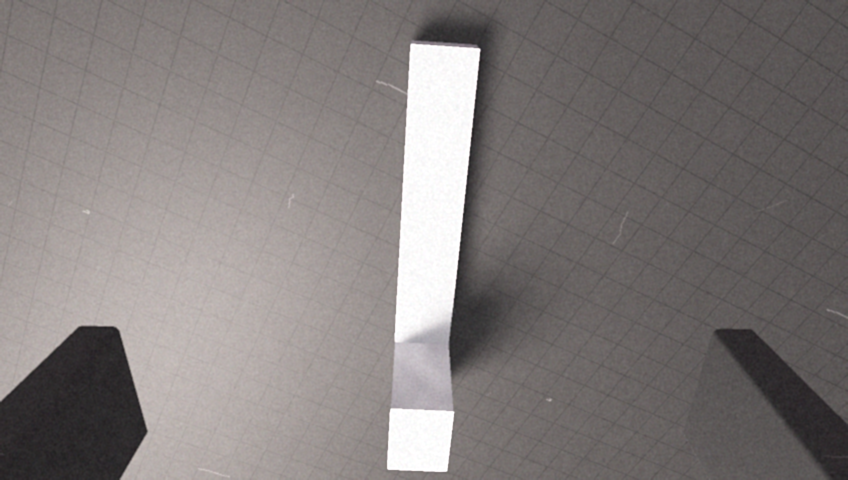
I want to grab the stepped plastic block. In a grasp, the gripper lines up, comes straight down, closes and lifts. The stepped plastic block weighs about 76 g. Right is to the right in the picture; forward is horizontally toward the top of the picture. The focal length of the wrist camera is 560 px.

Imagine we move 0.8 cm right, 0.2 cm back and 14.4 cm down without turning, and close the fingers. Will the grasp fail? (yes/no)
yes
